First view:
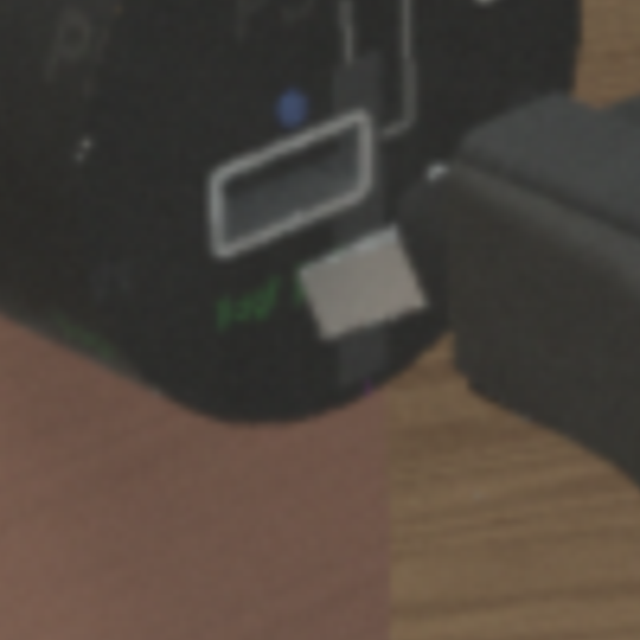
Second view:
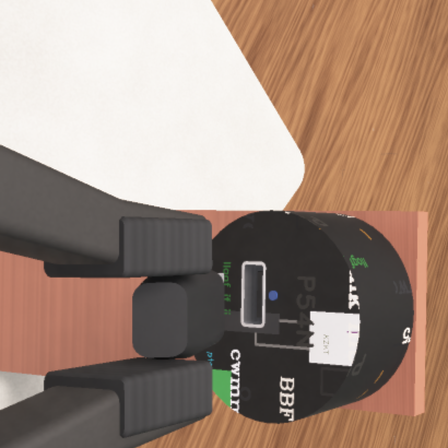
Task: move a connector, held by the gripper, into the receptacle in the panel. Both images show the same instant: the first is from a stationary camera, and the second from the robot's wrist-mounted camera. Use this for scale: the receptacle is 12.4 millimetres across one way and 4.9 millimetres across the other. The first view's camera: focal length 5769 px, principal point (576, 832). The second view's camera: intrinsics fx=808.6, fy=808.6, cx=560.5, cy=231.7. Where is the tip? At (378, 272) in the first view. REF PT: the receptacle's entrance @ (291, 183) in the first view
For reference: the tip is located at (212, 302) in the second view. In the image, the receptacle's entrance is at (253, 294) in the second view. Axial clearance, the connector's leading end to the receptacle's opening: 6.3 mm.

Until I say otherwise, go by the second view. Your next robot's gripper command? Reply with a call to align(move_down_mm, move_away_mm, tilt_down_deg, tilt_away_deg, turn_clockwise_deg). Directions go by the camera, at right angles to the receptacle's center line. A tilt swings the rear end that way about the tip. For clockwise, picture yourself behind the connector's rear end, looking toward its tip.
align(-1.0, -4.8, -3, 31, 2)
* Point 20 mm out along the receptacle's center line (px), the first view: (511, 283)
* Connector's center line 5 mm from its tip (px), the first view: (423, 257)
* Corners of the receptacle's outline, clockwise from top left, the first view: (218, 178), (361, 119), (363, 188), (220, 249)
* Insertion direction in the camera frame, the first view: [-0.71, -0.38, 0.60]
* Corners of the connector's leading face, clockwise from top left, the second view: (200, 273), (224, 273), (224, 332), (201, 332)
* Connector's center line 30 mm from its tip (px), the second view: (169, 317)
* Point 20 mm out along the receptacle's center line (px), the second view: (176, 301)
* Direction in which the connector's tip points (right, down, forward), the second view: [-0.18, 0.01, 0.98]
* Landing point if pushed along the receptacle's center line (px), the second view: (235, 300)
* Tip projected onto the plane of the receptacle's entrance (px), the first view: (310, 241)
